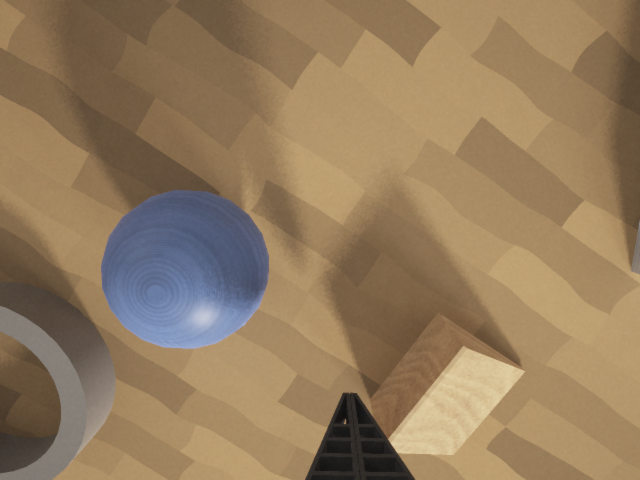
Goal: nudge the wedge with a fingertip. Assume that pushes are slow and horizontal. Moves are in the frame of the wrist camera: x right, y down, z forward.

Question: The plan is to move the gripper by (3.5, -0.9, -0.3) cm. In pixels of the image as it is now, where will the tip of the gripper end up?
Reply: (434, 385)

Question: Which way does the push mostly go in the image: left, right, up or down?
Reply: right

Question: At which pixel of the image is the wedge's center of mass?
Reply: (440, 390)

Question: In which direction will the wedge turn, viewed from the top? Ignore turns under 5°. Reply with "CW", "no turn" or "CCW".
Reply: CW

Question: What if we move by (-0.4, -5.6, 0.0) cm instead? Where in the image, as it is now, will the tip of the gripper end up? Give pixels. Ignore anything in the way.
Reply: (340, 273)
